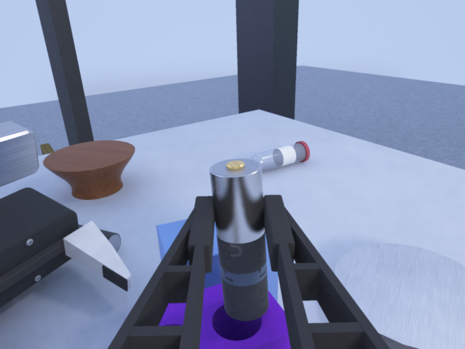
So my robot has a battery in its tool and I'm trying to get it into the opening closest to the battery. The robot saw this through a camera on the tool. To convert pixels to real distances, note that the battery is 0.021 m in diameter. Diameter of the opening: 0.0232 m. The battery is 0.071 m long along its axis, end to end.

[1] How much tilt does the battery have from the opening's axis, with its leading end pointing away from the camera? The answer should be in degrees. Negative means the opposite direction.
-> -3

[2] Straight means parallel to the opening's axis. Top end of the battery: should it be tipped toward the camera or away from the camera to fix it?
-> toward

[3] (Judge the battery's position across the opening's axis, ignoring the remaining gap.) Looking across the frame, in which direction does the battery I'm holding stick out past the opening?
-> To the right.

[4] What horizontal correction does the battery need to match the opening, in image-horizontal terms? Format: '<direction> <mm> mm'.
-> left 5 mm

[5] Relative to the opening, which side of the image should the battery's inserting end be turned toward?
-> Left

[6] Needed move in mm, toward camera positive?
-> 5 mm

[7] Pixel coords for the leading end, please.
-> (246, 305)

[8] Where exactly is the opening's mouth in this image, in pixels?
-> (236, 319)

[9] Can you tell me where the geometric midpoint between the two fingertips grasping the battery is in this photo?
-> (238, 208)

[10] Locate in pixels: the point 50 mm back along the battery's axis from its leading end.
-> (239, 210)

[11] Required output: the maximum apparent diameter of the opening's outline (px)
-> 50 px

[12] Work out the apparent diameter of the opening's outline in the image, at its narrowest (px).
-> 39 px

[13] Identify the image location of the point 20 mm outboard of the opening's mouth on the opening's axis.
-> (235, 285)

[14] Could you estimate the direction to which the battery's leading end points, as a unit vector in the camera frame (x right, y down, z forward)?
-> [0.08, 0.93, 0.37]

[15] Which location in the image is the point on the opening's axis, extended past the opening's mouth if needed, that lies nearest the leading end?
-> (236, 314)

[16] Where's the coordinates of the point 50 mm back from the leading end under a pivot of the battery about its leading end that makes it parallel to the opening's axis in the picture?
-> (244, 213)

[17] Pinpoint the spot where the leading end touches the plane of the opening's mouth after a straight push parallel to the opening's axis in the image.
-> (246, 310)
